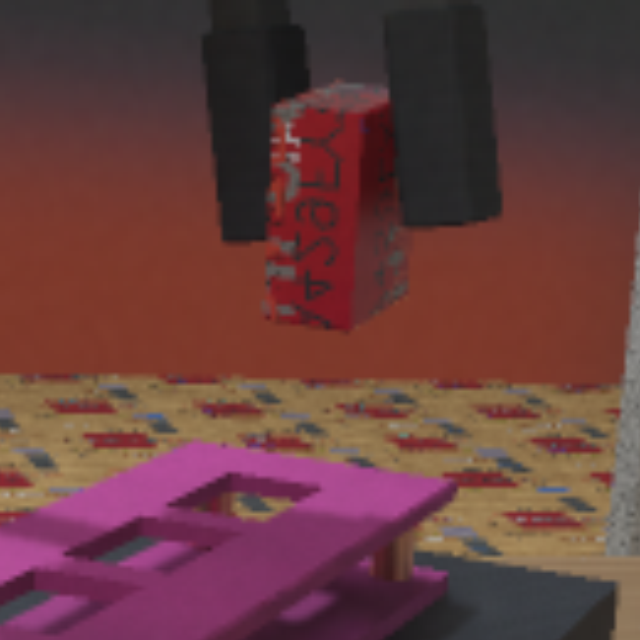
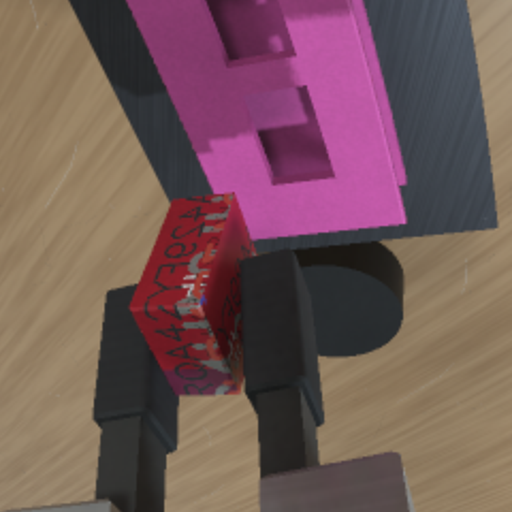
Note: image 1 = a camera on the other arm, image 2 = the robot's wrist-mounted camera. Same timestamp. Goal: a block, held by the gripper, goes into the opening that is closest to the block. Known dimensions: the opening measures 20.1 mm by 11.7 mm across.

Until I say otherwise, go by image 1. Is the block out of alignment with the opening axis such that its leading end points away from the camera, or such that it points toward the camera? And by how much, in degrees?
away, 5 degrees
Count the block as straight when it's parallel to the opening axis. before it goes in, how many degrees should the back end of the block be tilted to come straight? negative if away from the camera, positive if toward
-5°
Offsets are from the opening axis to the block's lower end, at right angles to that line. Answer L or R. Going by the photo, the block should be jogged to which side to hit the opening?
L
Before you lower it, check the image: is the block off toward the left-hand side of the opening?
No
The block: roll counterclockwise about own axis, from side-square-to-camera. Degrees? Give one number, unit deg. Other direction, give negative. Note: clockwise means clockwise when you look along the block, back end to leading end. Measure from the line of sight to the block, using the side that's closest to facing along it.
-20
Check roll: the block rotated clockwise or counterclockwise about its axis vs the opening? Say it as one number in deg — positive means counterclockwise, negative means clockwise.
-1
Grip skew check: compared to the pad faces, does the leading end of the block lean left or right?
left
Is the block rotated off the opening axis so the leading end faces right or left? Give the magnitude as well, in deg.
right, 2 degrees
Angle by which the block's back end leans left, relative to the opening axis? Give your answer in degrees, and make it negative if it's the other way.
2
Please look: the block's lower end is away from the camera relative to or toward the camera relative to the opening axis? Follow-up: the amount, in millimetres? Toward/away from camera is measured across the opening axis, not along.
toward, 1.8 mm
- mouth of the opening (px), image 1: (246, 496)
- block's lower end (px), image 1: (337, 309)
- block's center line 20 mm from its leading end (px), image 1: (346, 127)
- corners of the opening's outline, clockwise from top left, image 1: (162, 505), (230, 472), (326, 487), (263, 521)
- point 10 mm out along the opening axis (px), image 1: (253, 408)
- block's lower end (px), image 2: (221, 240)
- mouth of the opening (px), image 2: (288, 138)
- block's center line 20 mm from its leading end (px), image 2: (191, 336)
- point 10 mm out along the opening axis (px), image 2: (281, 176)
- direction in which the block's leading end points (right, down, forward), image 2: [0.23, -0.65, 0.72]
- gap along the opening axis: 22.1 mm
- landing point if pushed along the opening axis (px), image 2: (243, 149)
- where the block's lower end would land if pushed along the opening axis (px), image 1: (321, 505)
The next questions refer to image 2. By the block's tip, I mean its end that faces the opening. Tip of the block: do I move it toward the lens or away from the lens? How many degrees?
Toward the lens, 5°
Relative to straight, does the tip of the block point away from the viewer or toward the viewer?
away
